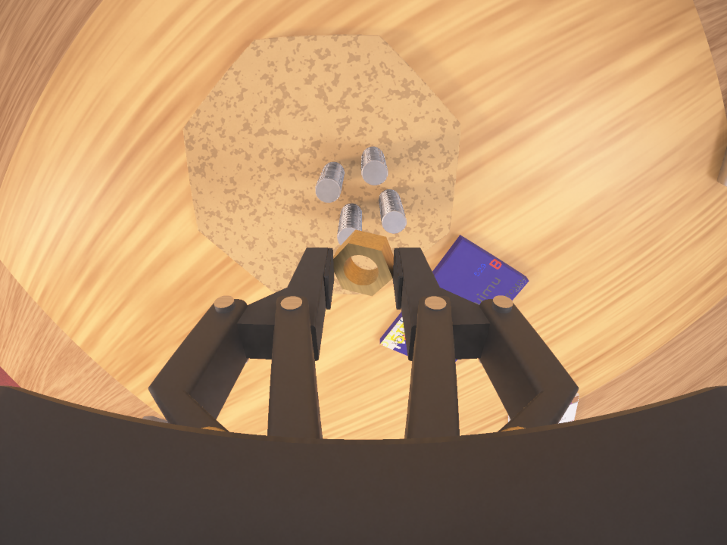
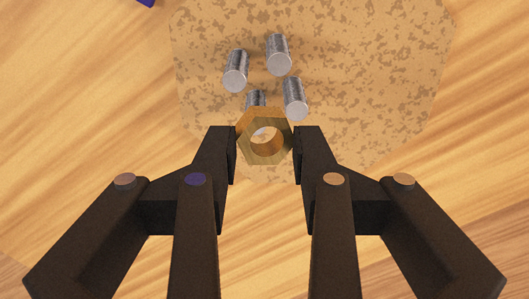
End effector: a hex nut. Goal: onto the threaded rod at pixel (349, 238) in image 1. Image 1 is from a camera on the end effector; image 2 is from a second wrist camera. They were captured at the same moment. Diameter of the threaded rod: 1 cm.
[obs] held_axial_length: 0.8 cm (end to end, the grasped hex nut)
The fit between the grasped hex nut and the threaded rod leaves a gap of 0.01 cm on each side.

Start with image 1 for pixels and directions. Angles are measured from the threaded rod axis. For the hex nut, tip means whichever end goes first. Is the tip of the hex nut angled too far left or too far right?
Too far right
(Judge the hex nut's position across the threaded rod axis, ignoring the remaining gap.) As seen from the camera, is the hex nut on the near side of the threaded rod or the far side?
near
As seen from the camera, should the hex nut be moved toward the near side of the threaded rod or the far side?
far
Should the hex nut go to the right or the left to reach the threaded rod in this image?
The left
